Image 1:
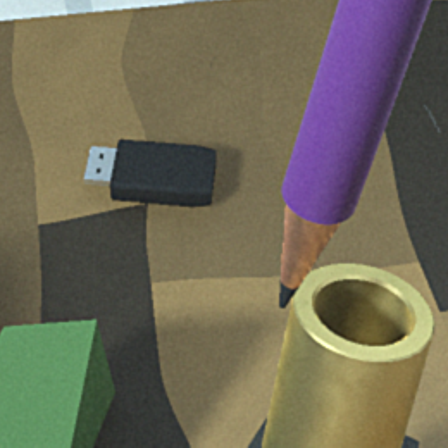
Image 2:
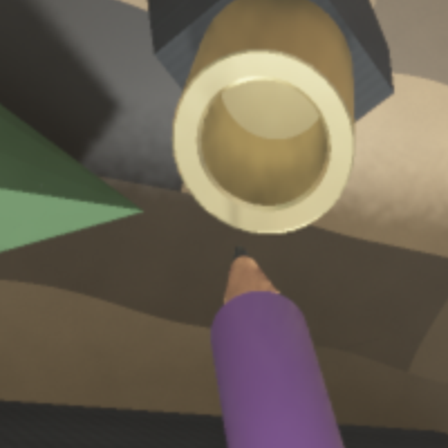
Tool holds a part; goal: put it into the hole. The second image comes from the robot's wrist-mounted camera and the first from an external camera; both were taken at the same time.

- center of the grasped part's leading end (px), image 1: (282, 305)
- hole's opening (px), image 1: (363, 309)
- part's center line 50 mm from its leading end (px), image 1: (343, 123)
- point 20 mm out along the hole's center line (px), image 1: (382, 231)
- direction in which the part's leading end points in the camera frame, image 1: [-0.15, 0.77, 0.62]
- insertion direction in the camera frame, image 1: [-0.10, 0.86, 0.50]
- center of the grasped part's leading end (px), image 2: (239, 249)
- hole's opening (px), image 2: (264, 145)
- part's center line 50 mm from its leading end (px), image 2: (273, 398)
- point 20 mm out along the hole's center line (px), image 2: (256, 189)
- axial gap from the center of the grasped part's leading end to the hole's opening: 1.3 mm
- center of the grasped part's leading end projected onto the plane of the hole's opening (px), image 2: (240, 246)
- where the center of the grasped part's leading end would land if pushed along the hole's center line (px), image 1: (281, 311)

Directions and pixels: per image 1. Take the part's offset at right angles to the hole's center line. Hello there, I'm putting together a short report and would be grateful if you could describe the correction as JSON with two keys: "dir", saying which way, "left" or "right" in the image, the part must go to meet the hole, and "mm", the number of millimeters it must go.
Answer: {"dir": "right", "mm": 15.8}

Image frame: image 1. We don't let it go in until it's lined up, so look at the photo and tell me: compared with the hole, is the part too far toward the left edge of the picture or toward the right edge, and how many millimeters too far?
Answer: Toward the left edge, 15.8 mm

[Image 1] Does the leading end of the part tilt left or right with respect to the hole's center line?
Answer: left

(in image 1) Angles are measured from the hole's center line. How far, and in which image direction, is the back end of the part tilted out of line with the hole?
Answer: 5° to the right

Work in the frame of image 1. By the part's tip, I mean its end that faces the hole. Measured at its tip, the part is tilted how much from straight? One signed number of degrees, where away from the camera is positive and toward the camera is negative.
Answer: +8°

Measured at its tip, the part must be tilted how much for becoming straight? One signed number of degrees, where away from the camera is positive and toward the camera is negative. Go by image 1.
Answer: -8°

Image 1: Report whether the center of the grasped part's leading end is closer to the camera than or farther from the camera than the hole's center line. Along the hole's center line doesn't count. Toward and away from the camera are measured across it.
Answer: closer

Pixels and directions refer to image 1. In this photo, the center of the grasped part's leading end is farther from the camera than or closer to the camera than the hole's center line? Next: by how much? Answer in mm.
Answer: closer, 6.8 mm

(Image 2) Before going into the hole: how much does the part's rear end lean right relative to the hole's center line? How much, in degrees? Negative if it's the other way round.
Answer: 9

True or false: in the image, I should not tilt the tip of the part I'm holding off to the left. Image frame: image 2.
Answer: True
